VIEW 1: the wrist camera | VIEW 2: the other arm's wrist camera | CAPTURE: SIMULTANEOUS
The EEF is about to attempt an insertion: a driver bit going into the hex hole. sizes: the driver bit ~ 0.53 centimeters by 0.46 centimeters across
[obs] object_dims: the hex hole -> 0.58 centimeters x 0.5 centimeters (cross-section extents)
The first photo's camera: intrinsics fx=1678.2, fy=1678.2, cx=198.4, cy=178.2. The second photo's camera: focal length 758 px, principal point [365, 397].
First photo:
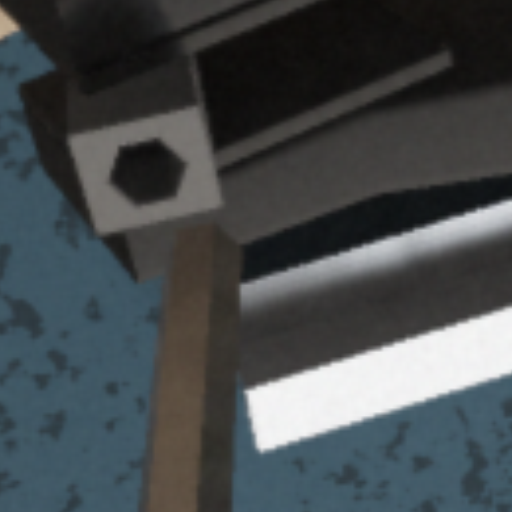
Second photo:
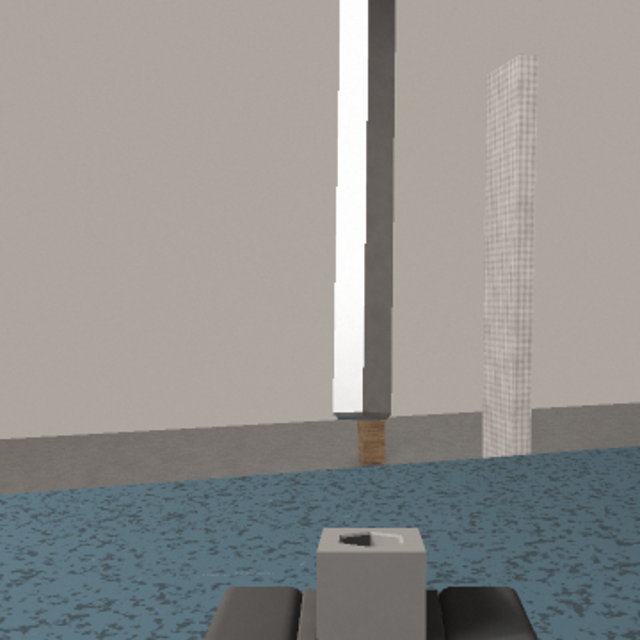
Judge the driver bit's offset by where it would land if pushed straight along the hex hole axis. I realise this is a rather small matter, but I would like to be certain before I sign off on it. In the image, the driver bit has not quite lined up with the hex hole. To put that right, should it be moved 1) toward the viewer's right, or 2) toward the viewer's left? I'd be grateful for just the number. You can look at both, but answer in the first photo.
2
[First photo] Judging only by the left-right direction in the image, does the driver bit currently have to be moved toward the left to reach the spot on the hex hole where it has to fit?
Yes
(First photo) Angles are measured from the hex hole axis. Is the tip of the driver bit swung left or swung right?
It's swung right.
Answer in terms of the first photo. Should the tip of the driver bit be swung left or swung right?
It should be swung left.
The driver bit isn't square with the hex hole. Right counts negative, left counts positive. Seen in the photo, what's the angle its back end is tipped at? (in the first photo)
8°
